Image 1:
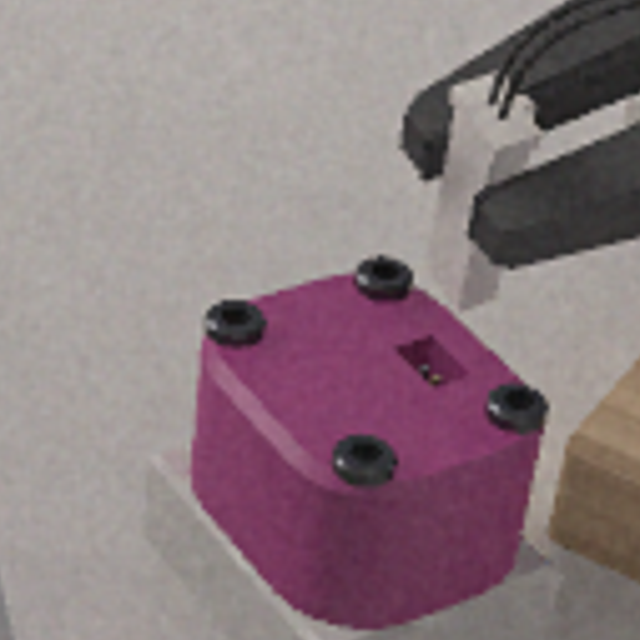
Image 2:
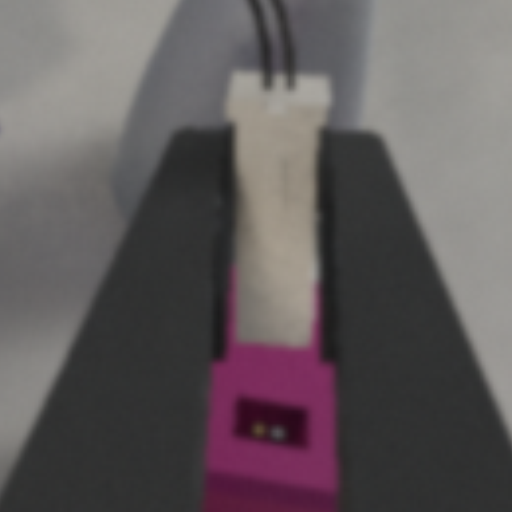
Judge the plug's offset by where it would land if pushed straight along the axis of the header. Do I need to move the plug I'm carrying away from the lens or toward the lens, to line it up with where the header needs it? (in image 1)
I need to move it away from the lens.
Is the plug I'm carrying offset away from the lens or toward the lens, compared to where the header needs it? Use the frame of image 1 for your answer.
It's offset toward the lens.
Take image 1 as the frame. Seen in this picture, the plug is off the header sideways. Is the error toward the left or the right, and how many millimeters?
Toward the right, 1 mm
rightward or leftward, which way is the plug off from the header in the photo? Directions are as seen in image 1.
rightward
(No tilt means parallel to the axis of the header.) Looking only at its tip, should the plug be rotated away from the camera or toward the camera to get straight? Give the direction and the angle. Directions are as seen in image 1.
Toward the camera, 16°
